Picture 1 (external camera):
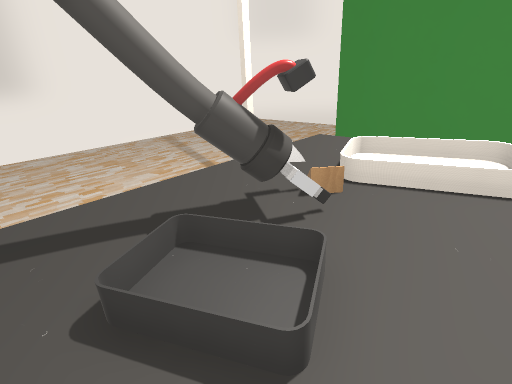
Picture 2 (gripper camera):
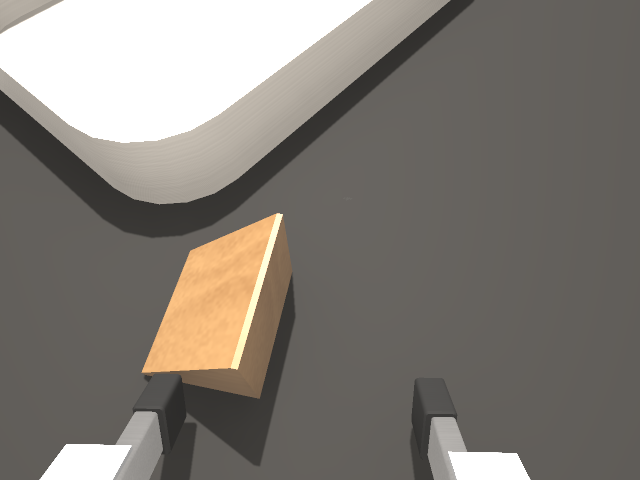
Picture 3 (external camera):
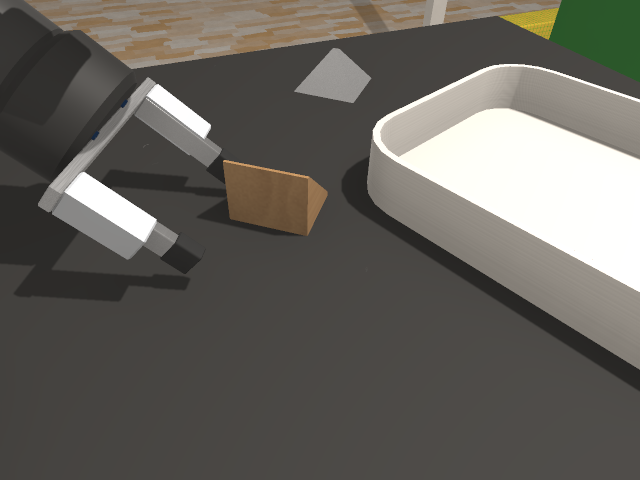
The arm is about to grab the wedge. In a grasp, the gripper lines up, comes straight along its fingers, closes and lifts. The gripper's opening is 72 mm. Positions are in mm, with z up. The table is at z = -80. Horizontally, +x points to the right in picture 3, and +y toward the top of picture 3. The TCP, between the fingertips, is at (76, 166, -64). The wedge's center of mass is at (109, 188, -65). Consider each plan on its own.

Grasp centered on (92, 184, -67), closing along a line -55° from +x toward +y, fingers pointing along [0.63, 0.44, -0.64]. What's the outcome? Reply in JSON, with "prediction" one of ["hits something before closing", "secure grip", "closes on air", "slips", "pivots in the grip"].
{"prediction": "slips"}

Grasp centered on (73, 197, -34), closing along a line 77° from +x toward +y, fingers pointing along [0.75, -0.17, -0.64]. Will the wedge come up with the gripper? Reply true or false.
false
